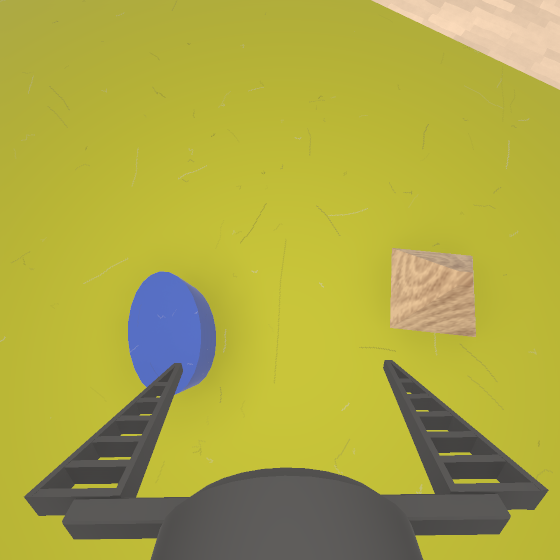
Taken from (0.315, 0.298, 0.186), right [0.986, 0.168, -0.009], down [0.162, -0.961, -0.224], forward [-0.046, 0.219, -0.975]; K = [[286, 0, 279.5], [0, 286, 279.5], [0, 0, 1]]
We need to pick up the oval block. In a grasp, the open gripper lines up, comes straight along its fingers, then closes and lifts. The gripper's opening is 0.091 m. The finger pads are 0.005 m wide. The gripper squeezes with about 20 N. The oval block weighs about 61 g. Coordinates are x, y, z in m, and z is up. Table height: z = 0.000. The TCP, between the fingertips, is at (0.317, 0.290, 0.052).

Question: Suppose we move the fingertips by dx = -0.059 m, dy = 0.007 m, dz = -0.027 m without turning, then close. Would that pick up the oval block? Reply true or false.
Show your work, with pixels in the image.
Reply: Open fingertips: (99, 331) and (261, 329)
Their height above the table: 0.024 m
Way in: clear.
The fingers overlap it by 0.016 m from their tips.
Width at the pads: 0.038 m
Once gripped, the pads press on it head-on.
Weight: about 61 g
Center of mass: (176, 332)
The pads can hold that.
Answer: true

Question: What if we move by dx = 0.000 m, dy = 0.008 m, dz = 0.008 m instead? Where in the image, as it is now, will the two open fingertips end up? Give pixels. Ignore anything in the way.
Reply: (180, 349) and (392, 345)

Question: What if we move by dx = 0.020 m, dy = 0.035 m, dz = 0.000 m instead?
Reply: (241, 299) and (432, 296)

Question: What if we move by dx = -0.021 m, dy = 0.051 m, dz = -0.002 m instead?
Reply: (167, 254) and (349, 250)

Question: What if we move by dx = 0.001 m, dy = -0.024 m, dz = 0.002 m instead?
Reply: (170, 424) and (384, 421)

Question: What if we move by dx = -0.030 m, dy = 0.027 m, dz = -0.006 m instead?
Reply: (141, 300) and (324, 297)

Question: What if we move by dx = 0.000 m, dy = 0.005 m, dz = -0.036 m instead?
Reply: (205, 354) and (362, 351)
